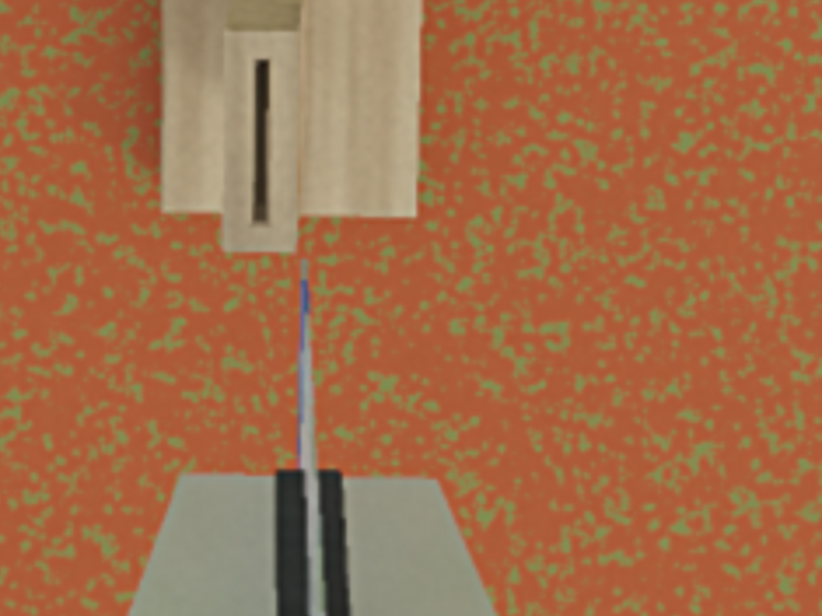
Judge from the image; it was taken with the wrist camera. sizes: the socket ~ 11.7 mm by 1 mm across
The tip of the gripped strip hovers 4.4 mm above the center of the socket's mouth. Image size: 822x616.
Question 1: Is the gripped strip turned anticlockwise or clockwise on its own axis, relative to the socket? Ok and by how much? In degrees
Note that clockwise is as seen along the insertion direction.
clockwise, 0.4°
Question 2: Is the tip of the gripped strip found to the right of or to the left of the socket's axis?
right
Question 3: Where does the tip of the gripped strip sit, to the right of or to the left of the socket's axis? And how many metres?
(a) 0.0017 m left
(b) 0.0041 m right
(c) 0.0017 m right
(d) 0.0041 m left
b
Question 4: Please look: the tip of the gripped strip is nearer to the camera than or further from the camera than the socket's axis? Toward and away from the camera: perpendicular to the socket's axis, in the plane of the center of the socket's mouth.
further
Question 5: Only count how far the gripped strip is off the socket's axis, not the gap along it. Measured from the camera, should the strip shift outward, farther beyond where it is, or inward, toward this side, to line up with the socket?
Inward
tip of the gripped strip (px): (301, 336)
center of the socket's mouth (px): (260, 142)
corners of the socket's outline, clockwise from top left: (254, 60), (269, 60), (266, 223), (252, 223)
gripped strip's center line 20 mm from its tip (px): (307, 463)
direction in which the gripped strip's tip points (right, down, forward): [0.00, -0.15, 0.99]
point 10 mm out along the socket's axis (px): (254, 187)
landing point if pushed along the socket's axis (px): (303, 312)
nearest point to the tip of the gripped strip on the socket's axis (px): (257, 161)
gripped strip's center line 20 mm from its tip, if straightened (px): (294, 463)
